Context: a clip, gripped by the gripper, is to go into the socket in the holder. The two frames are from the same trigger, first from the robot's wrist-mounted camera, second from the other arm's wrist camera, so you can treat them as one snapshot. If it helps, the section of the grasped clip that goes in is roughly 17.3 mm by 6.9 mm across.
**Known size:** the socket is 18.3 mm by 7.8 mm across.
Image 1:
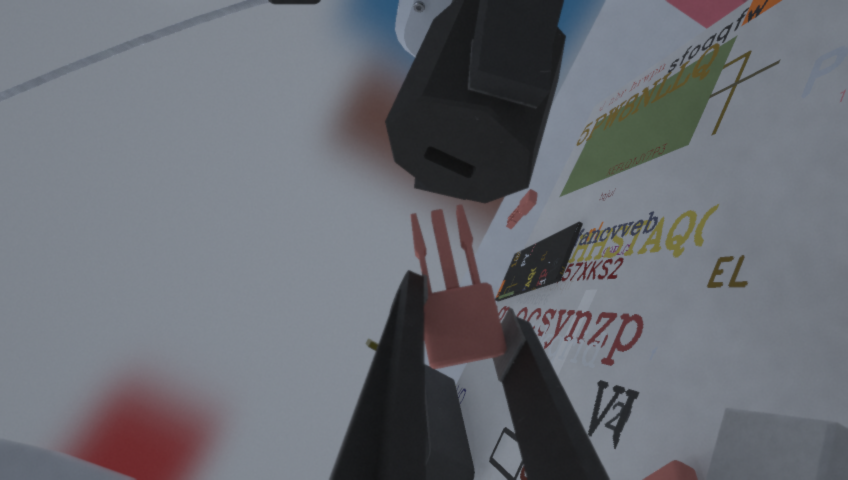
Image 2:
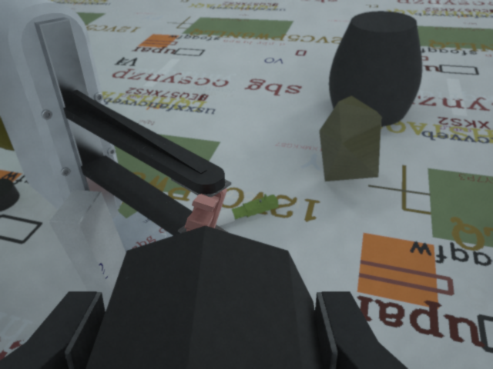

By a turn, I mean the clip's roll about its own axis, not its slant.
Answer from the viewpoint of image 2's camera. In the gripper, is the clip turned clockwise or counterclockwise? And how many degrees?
Clockwise, 18 degrees
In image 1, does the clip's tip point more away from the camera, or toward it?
Away
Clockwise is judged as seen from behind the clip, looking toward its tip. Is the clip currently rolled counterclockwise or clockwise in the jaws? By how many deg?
Counterclockwise, 18 degrees
